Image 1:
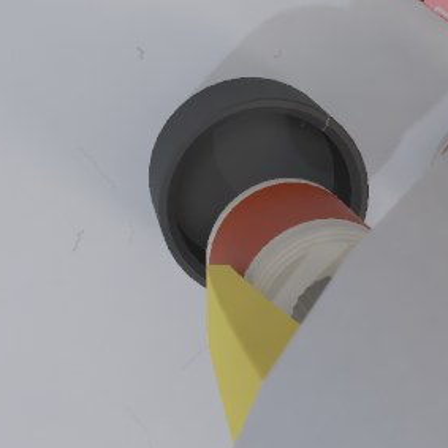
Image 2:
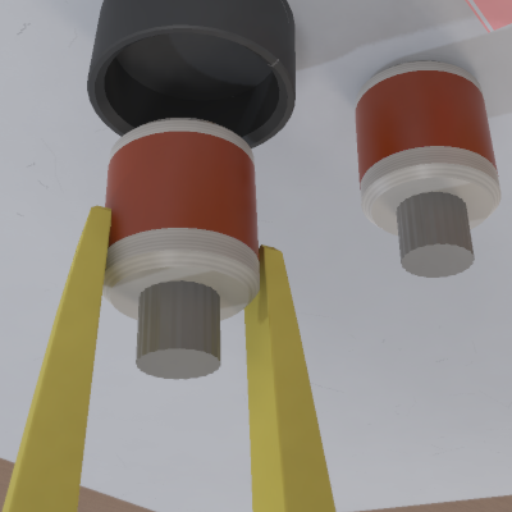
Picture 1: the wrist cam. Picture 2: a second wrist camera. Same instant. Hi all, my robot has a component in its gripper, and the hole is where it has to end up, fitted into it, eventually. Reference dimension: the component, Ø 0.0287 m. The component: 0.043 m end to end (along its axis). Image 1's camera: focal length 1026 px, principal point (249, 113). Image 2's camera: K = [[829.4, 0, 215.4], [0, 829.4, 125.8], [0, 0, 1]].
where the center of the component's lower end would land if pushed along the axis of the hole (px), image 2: (185, 116)

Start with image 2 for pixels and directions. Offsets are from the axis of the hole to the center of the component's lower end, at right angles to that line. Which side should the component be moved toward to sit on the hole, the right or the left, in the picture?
right

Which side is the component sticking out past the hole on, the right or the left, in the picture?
left

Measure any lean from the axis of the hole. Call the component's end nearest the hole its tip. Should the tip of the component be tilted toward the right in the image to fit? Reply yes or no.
yes

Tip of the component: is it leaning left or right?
Left.
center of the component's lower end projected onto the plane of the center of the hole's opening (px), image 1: (267, 230)
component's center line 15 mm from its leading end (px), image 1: (303, 278)
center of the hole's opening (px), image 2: (191, 99)
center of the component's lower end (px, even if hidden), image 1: (278, 248)
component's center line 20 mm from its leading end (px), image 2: (180, 244)
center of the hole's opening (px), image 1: (266, 202)

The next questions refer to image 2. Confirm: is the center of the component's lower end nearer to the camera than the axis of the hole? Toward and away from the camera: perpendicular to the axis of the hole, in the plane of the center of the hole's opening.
no
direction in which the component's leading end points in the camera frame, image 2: [-0.01, -0.80, 0.60]
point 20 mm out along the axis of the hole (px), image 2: (183, 183)
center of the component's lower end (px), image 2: (181, 154)

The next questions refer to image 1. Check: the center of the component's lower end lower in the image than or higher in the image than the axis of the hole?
lower

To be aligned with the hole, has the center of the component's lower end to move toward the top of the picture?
yes
